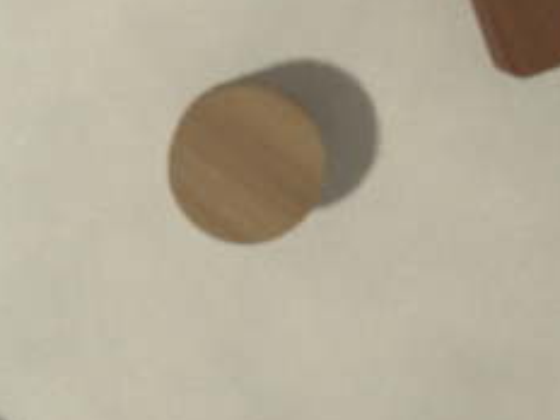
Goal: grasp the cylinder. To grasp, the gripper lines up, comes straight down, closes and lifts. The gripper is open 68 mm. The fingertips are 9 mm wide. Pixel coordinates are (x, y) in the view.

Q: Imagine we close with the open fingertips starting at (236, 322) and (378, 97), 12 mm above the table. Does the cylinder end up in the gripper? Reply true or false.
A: false
